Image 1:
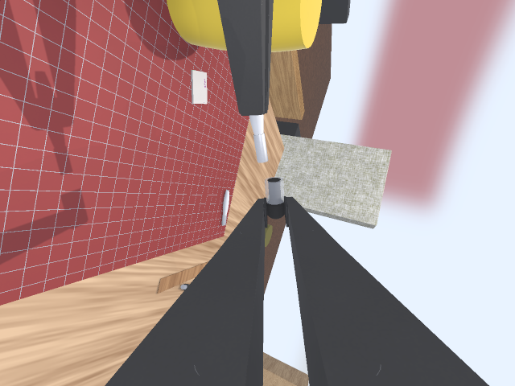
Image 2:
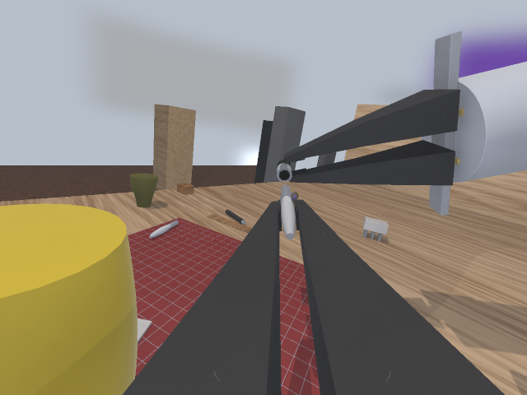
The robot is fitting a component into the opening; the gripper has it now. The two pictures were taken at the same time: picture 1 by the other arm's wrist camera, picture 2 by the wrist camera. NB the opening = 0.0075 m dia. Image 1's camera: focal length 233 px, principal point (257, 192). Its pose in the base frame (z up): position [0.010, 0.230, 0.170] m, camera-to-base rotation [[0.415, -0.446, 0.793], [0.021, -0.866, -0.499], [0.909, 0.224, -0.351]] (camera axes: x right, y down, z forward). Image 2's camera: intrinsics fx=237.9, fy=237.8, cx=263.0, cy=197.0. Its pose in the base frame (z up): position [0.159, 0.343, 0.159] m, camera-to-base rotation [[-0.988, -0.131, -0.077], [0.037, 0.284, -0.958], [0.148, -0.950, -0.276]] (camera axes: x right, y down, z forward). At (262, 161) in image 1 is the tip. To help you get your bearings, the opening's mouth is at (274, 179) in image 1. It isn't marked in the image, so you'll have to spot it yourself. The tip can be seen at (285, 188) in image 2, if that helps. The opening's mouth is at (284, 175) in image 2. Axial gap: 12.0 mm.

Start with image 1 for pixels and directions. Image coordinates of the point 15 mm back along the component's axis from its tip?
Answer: (259, 136)
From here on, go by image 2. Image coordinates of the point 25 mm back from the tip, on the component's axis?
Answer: (287, 205)
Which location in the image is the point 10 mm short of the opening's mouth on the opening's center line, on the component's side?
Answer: (284, 179)
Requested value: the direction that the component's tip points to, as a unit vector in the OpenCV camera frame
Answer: [0.04, -0.47, 0.88]
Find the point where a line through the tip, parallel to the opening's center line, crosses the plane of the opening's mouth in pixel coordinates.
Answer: (285, 182)
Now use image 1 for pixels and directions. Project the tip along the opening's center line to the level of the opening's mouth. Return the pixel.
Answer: (264, 180)
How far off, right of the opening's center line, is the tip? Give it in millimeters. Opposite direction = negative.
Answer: -6.0
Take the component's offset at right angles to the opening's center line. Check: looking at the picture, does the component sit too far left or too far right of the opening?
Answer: Too far left
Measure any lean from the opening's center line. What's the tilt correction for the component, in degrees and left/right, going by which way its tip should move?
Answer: 3.8° left
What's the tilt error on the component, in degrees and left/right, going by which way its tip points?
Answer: 3.8° right
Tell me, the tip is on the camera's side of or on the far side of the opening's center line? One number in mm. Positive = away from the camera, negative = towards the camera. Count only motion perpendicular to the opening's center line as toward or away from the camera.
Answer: 0.8
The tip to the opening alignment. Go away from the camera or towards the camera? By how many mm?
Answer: 0.8 mm towards
